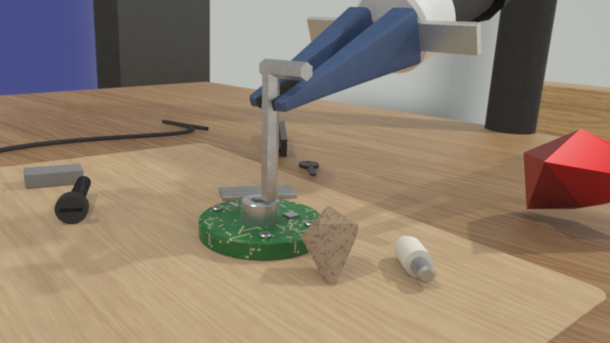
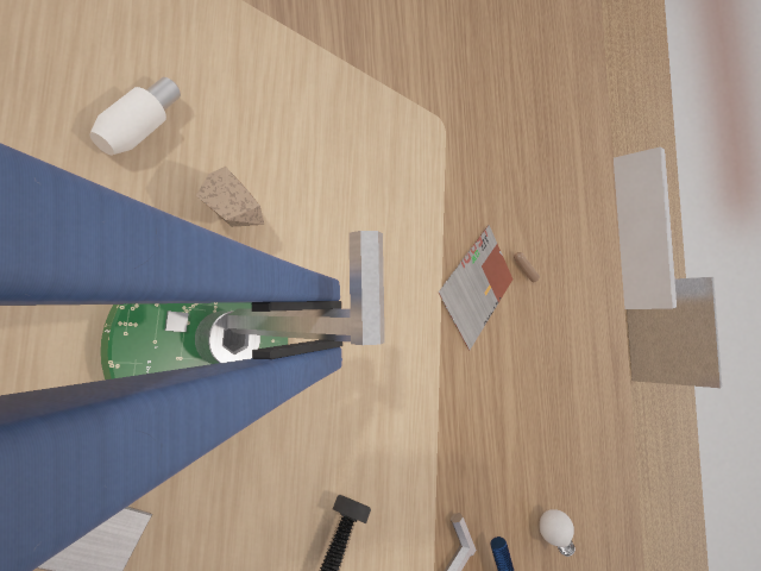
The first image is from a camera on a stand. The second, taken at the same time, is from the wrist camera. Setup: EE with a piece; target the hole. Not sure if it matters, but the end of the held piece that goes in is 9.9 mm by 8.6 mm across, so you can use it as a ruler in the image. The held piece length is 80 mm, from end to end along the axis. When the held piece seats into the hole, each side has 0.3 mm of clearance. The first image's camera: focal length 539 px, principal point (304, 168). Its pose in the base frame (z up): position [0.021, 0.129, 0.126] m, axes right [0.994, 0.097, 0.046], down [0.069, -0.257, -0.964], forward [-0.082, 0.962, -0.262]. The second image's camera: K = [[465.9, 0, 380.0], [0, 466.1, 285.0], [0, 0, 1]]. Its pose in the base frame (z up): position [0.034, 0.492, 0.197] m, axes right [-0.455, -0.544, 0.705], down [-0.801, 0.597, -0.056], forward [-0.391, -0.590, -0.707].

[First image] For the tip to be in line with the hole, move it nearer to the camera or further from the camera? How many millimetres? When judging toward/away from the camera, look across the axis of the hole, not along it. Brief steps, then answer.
The first image: tip at (269, 199), hole at (260, 199)
The second image: tip at (237, 321), hole at (236, 338)
Let g be the gap along the axis, d the offset away from the first image's camera, and s the offset to the right in the first image
s ≈ 5.1 mm
In the first image it looks 0.1 mm out along the axis: 0.95 g + 0.32 d = 0.1
In the second image it looks -6.9 mm across the axis (down is positive): 0.8 d - 0.6 s = -6.9
Solving: g = 1.7 mm, d = -4.8 mm
Final answer: further, 4.8 mm
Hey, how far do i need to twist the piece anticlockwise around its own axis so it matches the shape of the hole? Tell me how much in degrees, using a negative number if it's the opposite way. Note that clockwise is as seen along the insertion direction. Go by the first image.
-8
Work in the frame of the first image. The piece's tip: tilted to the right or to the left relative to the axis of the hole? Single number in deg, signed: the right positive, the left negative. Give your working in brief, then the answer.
Tip at (269, 199)
50 mm back along its center line: (270, 114)
If it were straight, that would be at (271, 114)
The difference has a component of 1.4 px to the left
At about 1.8 px/mm, that's 1.4 / 1.8 = 0.8 mm
Its tail end leans asin(0.8 / 50) = 1° that way, so its tip points to the right
Final answer: 1
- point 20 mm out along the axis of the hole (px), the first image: (261, 167)
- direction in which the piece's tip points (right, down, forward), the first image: [-0.03, 0.97, 0.25]
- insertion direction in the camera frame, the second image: [-0.71, 0.06, 0.71]
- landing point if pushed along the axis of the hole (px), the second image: (234, 321)
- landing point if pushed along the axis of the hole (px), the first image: (269, 202)
